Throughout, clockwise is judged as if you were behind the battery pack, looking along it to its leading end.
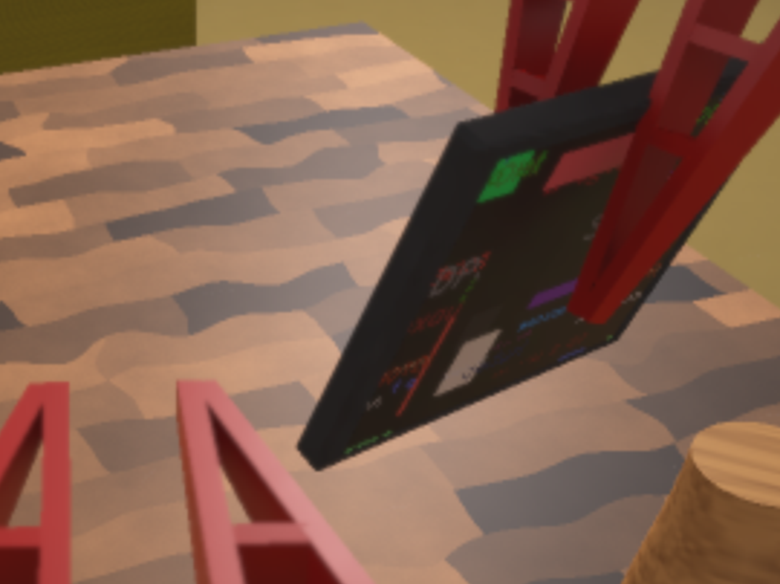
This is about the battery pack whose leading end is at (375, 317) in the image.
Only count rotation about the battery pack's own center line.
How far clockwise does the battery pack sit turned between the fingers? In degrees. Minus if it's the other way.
-19
